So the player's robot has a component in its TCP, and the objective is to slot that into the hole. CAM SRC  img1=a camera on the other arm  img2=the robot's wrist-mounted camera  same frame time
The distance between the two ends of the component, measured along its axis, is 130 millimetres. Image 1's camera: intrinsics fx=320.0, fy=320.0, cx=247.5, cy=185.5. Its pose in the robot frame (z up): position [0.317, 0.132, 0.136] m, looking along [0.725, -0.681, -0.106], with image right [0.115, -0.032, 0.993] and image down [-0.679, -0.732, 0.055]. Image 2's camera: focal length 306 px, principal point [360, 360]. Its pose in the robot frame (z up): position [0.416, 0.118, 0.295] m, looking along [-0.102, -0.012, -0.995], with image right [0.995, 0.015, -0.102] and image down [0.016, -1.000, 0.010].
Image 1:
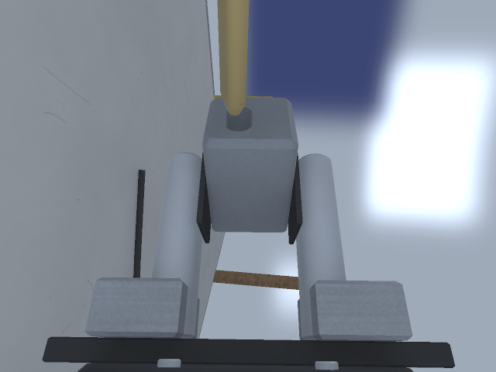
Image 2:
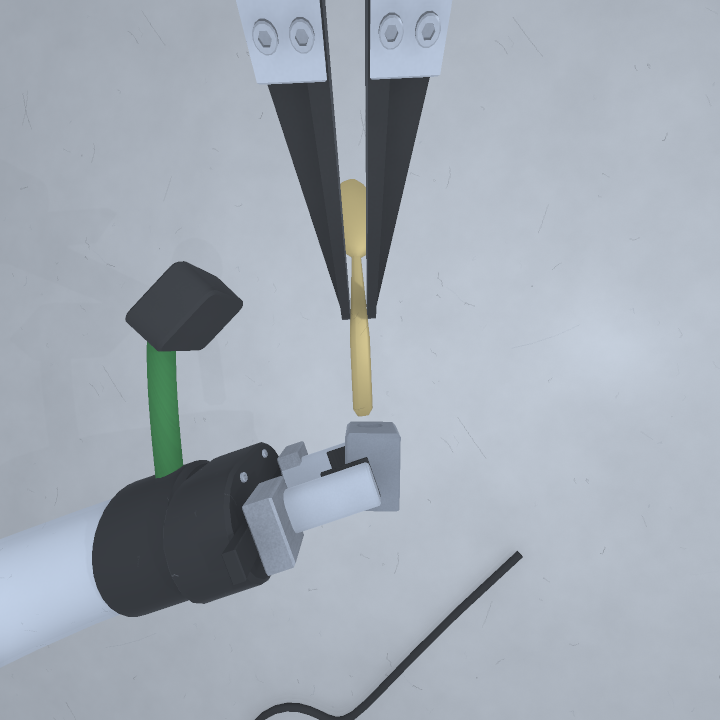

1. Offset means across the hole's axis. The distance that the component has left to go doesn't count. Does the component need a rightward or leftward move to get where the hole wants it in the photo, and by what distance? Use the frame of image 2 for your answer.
Rightward, 3.7 mm
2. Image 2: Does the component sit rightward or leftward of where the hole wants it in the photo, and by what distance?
Leftward, 3.7 mm
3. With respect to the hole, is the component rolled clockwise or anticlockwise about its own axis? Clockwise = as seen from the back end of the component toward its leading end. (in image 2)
Anticlockwise
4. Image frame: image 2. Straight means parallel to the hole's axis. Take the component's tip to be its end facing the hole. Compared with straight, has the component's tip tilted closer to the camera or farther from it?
Farther from the camera.
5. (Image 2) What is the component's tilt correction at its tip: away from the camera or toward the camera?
The tip needs 2° toward the camera.
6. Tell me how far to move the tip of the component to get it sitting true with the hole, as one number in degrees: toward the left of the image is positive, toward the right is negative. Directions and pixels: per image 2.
3°
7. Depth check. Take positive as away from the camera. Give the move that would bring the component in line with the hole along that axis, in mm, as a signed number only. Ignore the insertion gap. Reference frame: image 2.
-1.5
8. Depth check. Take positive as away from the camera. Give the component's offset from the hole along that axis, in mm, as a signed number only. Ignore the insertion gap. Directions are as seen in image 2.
+1.5
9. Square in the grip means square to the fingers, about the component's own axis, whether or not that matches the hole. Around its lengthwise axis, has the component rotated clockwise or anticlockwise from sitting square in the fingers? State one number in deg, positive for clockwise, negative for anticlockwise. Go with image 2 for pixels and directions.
-20
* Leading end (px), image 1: [232, 109]
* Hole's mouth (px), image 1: [238, 118]
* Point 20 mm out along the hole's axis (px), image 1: [237, 54]
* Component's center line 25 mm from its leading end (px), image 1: [232, 18]
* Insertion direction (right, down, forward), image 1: [0.00, 0.73, 0.68]
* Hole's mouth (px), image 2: [369, 425]
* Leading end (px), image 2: [363, 415]
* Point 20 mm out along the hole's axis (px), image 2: [370, 390]
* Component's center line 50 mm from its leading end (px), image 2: [359, 328]
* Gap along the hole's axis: 5.3 mm
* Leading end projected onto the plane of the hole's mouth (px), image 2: [363, 424]
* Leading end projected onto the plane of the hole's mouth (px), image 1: [233, 124]
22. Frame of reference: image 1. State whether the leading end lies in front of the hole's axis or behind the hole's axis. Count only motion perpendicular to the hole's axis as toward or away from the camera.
In front
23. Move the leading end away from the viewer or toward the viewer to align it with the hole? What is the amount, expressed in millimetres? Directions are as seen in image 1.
Away, 3.6 mm
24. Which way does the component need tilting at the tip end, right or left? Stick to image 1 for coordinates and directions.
Right
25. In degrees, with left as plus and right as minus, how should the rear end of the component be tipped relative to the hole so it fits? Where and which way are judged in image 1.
+2°
